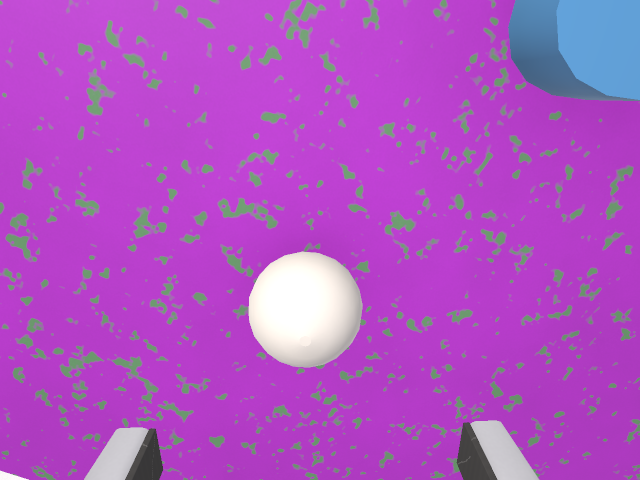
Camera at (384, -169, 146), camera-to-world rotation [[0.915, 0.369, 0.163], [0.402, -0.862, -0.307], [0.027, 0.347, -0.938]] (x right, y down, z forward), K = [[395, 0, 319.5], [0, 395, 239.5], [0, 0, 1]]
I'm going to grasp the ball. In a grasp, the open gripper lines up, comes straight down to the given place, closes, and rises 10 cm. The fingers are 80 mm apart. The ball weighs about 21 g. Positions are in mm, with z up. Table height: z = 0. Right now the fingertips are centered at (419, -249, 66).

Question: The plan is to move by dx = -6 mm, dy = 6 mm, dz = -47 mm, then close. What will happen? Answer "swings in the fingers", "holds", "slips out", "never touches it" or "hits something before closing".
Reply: holds
